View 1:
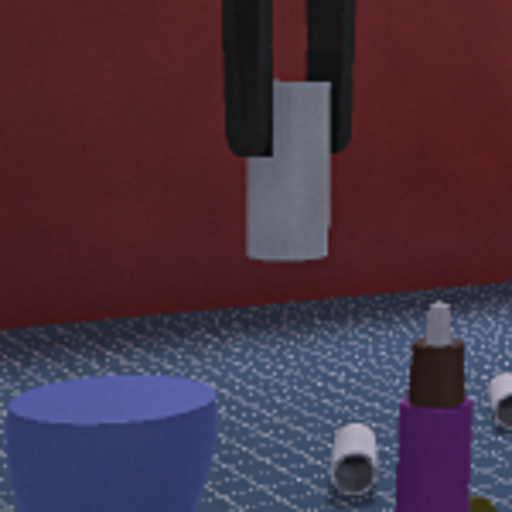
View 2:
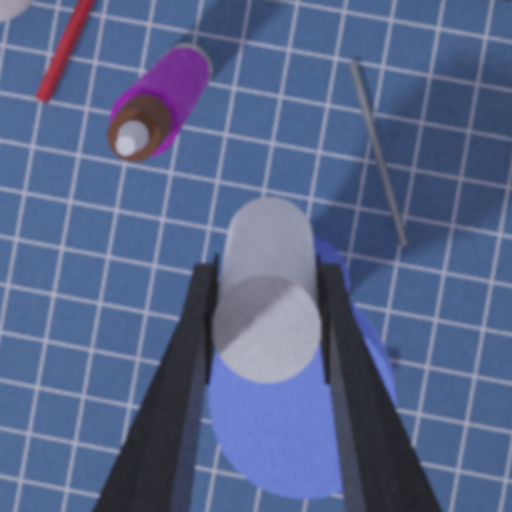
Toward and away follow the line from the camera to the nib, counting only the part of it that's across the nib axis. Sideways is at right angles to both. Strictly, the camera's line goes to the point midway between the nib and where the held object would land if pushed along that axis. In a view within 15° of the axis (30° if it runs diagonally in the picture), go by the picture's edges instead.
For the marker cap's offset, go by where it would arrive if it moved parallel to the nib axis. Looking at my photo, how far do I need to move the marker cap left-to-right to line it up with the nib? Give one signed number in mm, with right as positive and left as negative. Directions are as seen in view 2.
-37.6 mm
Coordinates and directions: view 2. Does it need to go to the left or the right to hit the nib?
left
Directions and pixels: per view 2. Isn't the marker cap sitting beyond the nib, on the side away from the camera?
Yes
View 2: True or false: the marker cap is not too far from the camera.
False
